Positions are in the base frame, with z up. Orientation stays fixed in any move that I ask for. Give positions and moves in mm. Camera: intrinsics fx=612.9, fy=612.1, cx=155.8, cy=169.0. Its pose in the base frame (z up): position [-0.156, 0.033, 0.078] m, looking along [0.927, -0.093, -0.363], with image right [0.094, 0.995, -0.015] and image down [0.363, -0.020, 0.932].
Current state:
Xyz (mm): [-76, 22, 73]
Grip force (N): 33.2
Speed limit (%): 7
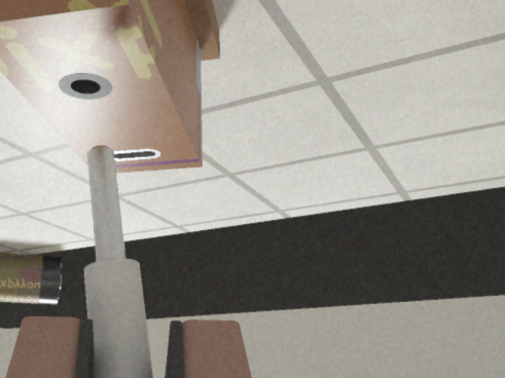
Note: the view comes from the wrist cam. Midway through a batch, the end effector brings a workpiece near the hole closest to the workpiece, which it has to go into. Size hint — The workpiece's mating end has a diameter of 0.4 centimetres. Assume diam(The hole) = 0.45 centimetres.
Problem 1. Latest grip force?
33.2 N

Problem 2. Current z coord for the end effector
73

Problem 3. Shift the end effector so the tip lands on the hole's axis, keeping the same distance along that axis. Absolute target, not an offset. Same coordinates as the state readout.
[-78, 20, 73]
